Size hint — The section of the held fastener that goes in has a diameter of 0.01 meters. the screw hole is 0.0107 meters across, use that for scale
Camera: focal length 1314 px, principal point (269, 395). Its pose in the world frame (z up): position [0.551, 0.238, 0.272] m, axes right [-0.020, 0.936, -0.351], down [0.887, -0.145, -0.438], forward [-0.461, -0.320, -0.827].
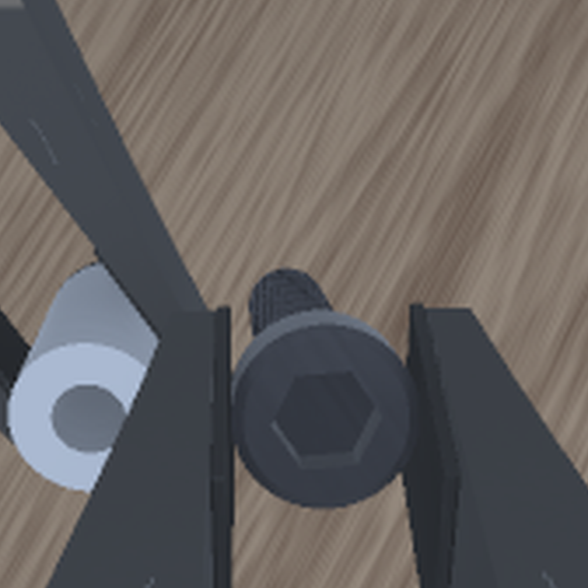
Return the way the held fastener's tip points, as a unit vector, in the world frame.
[-0.64, -0.32, -0.70]

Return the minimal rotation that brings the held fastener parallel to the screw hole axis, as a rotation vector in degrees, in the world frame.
[1, 9, -5]

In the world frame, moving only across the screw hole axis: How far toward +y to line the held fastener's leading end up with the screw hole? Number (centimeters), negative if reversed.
-3.12

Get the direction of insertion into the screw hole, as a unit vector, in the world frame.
[-0.76, -0.25, -0.60]

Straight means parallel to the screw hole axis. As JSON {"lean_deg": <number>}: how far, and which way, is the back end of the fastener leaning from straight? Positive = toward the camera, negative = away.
{"lean_deg": 10}

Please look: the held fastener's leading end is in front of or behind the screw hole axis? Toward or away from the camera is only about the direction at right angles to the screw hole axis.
in front
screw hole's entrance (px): (88, 419)
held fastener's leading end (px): (286, 304)
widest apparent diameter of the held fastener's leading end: 74 px
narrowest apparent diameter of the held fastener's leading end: 73 px
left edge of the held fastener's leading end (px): (249, 299)
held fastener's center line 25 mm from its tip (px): (297, 337)
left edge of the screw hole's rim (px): (51, 413)
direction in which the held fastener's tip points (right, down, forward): [-0.04, -0.21, 0.98]
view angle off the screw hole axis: 24°
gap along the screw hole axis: 1.15 cm
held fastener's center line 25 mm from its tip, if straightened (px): (291, 375)
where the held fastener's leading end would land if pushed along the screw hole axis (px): (284, 278)
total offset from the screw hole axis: 3.47 cm
